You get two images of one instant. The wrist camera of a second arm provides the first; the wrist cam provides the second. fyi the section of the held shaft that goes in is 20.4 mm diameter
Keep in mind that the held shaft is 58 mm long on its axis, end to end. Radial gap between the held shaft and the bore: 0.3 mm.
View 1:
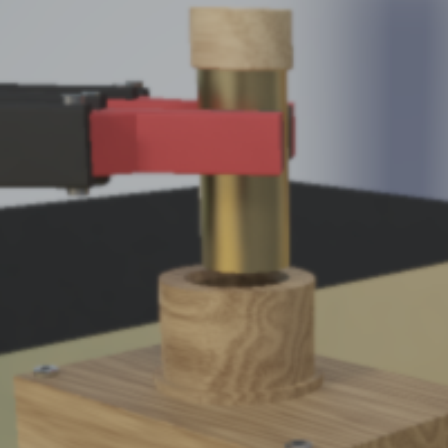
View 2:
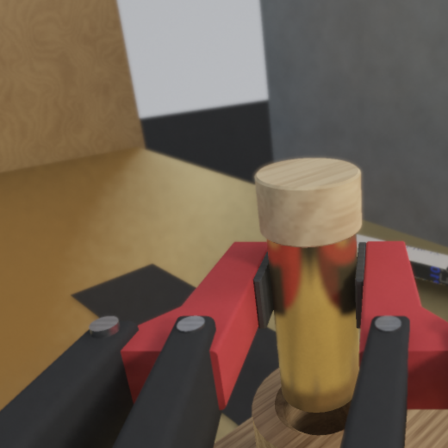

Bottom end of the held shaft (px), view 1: (245, 264)
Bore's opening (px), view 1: (237, 277)
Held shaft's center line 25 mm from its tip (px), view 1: (243, 156)
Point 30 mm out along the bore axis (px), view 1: (234, 147)
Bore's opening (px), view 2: (323, 397)
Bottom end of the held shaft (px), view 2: (321, 383)
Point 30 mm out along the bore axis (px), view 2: (317, 297)
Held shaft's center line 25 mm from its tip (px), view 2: (316, 300)
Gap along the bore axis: 0.29 cm
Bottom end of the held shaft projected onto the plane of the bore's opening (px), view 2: (321, 391)
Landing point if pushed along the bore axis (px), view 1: (246, 276)
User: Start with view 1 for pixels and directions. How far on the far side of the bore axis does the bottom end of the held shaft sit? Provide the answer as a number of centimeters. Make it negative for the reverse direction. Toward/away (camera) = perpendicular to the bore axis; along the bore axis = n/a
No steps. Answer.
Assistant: 0.04
